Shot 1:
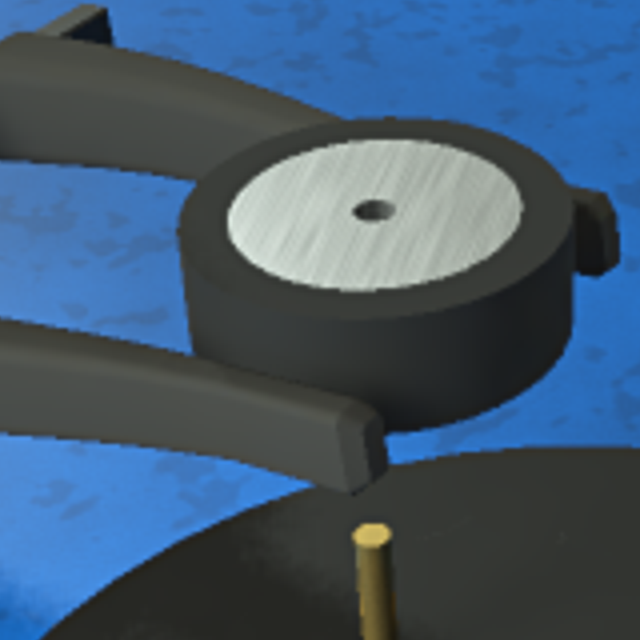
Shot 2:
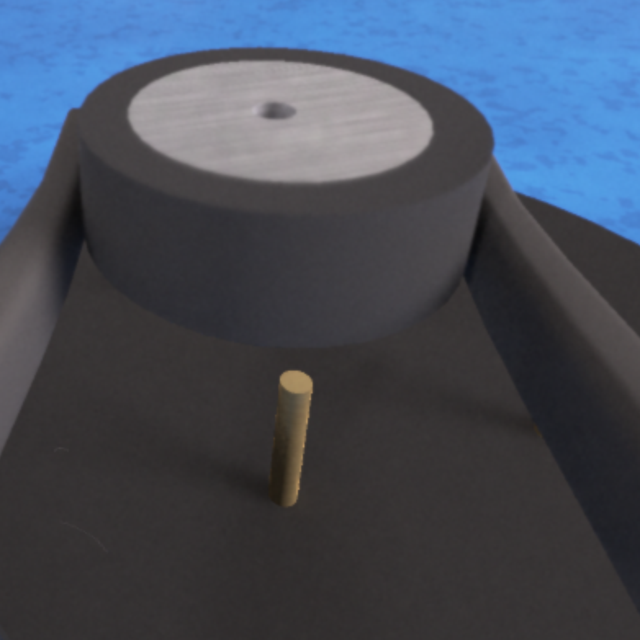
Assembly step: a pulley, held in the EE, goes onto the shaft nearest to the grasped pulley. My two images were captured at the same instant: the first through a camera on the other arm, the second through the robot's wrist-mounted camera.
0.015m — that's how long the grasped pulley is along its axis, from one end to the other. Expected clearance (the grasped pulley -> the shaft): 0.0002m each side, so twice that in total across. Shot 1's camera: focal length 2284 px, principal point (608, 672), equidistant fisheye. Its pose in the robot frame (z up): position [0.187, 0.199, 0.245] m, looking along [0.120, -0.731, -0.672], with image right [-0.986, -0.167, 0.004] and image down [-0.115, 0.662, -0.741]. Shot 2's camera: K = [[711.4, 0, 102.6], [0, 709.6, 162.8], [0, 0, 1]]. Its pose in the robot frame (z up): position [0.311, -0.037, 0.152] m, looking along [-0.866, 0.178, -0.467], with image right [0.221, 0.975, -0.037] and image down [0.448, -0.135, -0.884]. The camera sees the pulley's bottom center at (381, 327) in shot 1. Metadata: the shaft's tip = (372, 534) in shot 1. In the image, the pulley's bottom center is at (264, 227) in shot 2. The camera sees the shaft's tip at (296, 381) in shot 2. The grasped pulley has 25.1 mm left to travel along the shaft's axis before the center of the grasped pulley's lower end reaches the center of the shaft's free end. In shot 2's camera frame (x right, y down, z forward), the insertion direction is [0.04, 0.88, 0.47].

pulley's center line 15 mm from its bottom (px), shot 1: (374, 210)
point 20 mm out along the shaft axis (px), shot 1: (361, 393)
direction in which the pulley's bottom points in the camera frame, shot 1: [0.00, 0.74, 0.67]
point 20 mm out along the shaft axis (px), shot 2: (311, 260)
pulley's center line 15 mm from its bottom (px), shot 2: (274, 110)
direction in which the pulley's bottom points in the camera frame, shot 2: [0.04, 0.88, 0.47]
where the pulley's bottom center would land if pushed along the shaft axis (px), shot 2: (251, 384)
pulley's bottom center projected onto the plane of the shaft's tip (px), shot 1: (393, 504)
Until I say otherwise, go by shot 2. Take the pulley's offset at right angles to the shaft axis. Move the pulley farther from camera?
Yes
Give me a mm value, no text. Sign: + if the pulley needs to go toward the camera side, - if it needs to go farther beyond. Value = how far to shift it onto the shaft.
-1.8
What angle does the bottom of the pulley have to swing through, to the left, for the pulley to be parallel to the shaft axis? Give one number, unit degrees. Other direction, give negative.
0
